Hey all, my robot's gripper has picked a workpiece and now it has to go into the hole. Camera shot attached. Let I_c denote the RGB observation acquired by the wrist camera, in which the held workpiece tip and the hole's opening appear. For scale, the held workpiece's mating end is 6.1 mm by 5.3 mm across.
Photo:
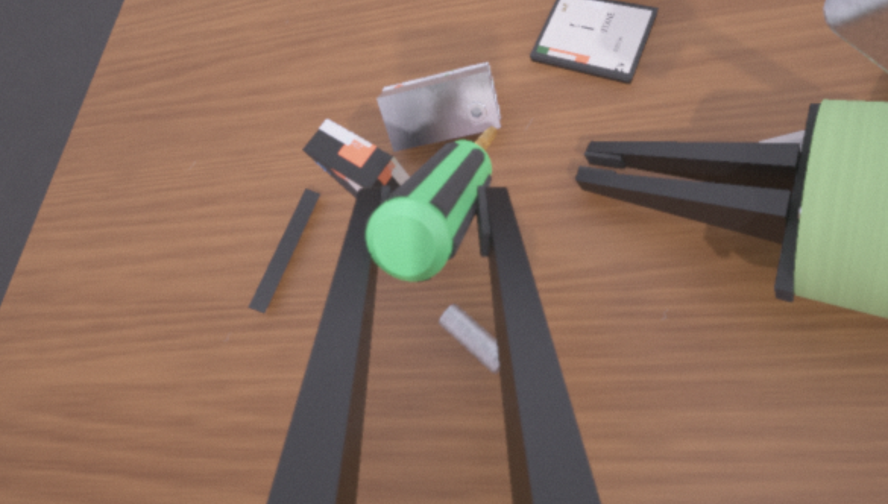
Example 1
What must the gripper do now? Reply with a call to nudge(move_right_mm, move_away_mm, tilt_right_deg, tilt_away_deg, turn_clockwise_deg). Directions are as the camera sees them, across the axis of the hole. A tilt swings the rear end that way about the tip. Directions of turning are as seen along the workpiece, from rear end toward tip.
nudge(-9.0, -4.3, 9, 7, -4)
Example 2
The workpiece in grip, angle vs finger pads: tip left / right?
right
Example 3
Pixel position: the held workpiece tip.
(492, 131)
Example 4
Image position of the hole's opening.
(476, 112)
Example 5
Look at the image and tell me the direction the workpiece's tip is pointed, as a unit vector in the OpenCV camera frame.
[0.21, -0.21, 0.95]
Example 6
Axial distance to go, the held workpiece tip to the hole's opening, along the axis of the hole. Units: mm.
Hard to tell at this size: roughly 0 to 26 mm. A closer look would settle it.
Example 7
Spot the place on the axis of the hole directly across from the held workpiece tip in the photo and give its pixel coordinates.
(475, 123)
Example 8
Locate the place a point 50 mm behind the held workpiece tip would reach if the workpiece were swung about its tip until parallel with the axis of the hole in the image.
(493, 165)
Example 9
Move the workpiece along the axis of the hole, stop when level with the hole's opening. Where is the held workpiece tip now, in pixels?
(491, 120)
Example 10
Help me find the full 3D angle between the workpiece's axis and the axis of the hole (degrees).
11.2°
